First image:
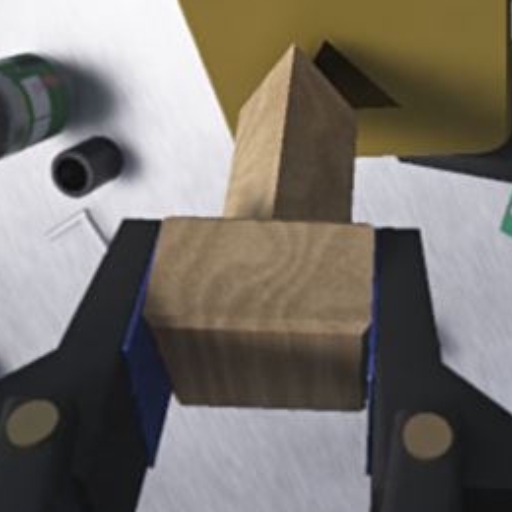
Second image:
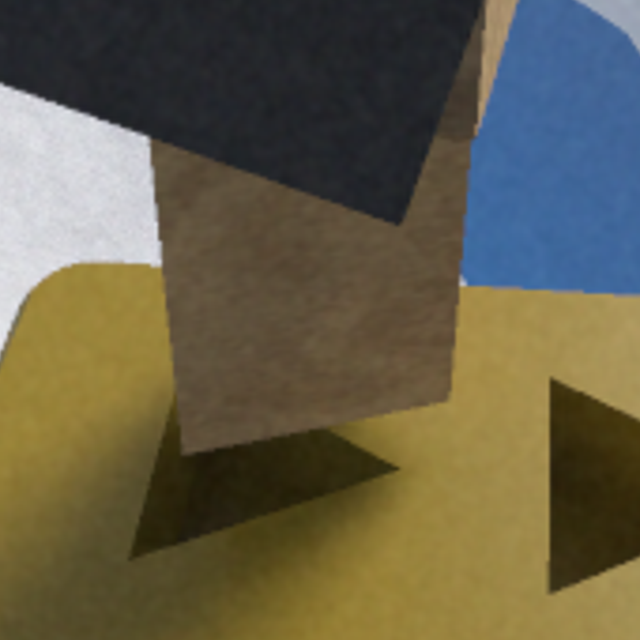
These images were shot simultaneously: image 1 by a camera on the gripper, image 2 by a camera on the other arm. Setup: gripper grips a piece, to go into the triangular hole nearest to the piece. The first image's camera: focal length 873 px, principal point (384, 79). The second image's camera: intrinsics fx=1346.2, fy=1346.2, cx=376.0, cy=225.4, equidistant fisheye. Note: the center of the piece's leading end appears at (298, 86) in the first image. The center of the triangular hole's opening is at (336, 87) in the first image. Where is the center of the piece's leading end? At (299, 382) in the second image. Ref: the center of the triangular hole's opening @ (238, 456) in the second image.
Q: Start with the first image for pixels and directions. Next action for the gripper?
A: Roll the piece 7.7 deg counterclockwise, as seen from its rear end. Move the piece 6.0 mm right and 2.5 mm to the far side. Then push it straight in.
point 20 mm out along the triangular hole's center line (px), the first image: (328, 193)
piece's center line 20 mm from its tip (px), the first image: (285, 193)
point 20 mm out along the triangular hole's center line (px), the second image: (215, 238)
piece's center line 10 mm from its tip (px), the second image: (296, 278)
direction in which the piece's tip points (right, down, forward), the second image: [-0.02, 0.77, 0.63]
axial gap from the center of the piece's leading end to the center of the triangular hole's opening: 2.5 mm
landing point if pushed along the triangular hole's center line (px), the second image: (300, 405)
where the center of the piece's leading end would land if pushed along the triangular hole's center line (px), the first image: (299, 74)
